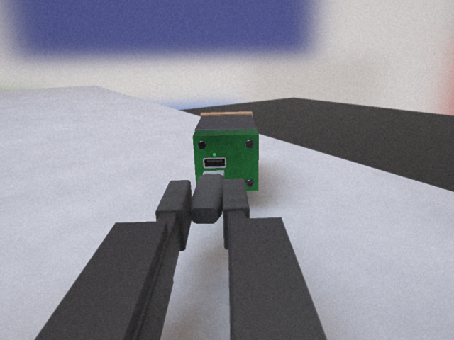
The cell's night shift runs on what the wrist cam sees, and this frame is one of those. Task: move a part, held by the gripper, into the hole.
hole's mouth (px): [214, 162]
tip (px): [214, 173]
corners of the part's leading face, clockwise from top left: [203, 170], [224, 170], [224, 177], [204, 177]
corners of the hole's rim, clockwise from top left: [204, 159], [224, 158], [225, 166], [204, 167]
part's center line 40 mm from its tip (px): [206, 207]
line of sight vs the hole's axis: 19°
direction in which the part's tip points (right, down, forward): [0.03, -0.34, 0.94]
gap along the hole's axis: 11 mm
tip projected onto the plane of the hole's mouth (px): [215, 167]
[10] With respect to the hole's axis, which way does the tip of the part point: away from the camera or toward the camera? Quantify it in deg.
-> toward, 1°
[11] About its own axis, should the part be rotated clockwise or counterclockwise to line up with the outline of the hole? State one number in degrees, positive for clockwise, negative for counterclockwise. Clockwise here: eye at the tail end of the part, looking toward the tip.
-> 0
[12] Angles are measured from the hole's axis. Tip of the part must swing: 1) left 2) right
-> 1
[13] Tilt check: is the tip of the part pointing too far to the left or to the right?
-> right
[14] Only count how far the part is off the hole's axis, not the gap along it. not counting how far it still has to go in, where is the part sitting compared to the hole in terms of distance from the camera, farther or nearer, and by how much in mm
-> farther, 3 mm
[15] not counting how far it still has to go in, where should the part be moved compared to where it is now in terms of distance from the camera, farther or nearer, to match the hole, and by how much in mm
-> nearer, 3 mm
